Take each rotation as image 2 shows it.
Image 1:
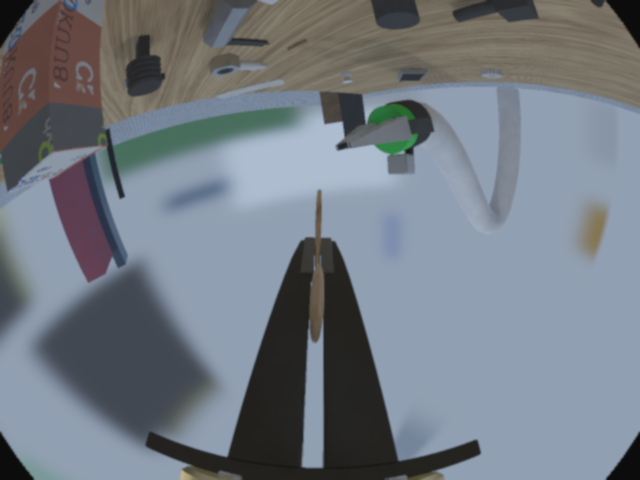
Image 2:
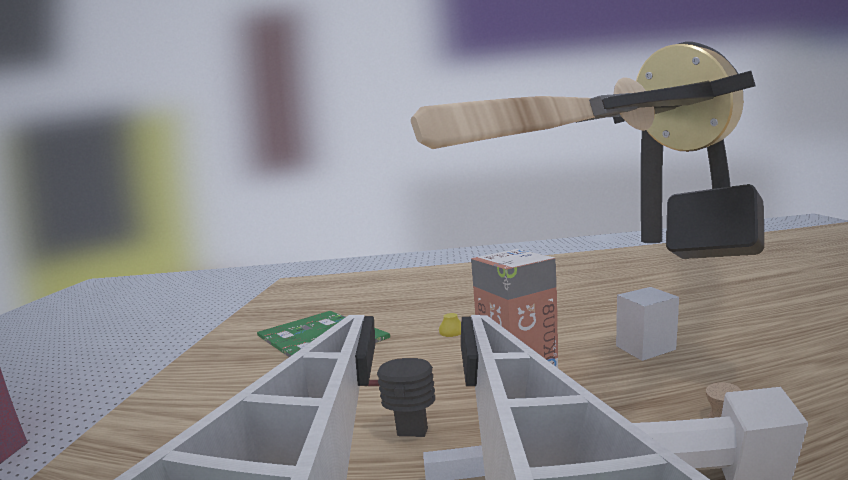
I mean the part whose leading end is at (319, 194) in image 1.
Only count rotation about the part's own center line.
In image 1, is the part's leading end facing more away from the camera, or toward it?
away

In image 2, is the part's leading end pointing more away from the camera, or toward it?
toward

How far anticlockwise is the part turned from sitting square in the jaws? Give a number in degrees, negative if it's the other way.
+4.6
